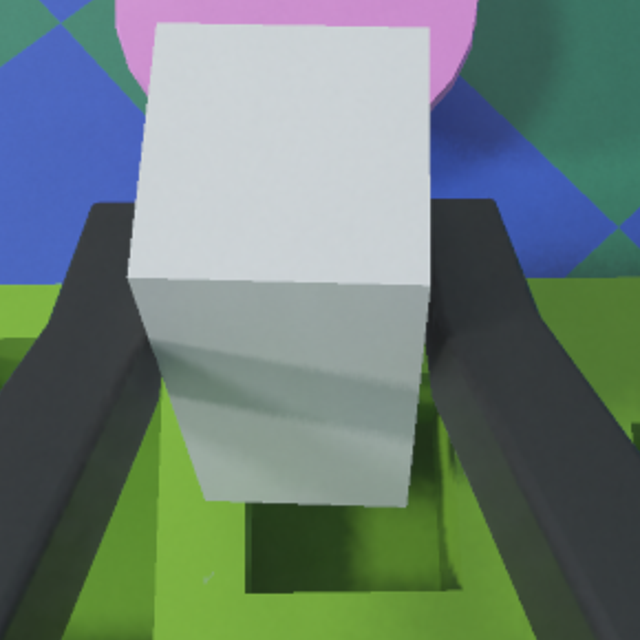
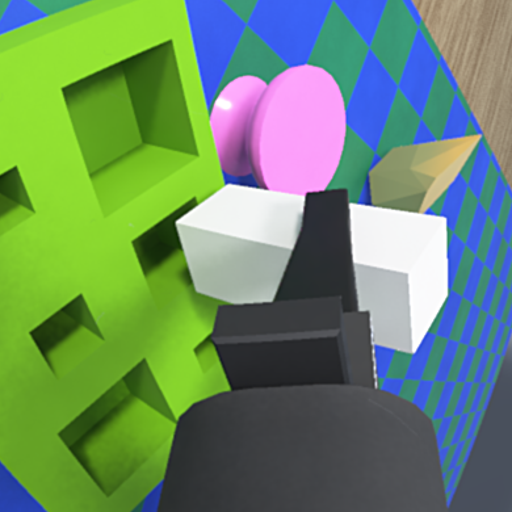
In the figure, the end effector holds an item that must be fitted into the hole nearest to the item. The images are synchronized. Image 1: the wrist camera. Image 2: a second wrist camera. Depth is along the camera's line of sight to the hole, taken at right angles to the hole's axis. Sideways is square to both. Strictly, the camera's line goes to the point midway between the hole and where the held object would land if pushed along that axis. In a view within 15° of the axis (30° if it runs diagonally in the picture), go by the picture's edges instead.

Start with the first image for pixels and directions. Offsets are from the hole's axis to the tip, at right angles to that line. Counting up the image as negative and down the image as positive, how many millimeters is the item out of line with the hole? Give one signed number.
-7.6 mm

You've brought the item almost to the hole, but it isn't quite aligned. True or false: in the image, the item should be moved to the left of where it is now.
False

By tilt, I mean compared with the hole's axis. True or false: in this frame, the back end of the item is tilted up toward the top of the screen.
True

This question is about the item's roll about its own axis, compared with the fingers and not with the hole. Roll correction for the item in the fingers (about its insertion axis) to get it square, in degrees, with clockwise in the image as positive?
-3.1°

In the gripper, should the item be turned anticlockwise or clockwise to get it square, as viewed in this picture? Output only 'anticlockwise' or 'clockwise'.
anticlockwise

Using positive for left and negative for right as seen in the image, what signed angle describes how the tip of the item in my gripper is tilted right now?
-2.0°

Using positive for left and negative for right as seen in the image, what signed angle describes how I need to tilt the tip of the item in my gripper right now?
2.0°

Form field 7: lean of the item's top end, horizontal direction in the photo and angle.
Left, 2.0°

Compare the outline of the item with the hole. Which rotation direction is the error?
Clockwise

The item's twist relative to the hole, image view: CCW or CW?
CW
